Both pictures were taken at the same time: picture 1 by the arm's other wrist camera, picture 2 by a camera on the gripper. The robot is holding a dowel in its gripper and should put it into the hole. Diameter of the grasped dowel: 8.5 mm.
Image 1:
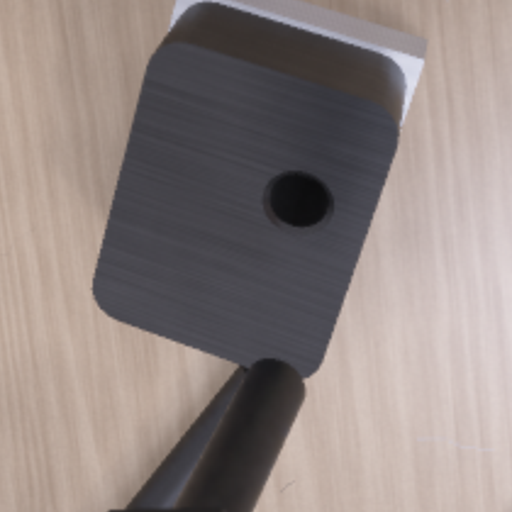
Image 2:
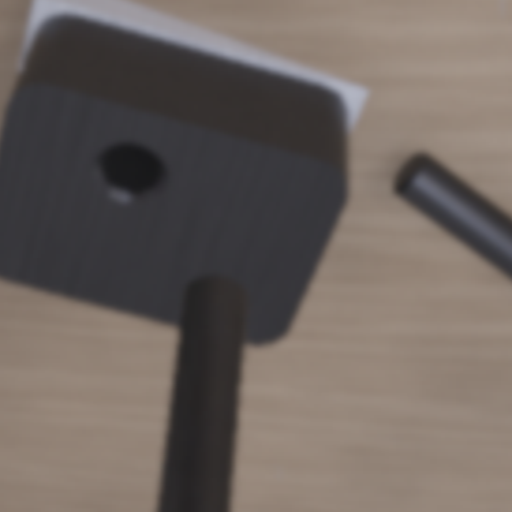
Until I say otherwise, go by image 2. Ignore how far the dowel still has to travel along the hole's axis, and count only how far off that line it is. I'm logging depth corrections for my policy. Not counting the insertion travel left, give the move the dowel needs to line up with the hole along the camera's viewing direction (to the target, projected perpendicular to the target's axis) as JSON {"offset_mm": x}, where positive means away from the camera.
{"offset_mm": 2.7}

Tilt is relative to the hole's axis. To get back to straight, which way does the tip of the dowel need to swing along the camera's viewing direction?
Away from the camera

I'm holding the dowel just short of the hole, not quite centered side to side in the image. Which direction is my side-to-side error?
Rightward.
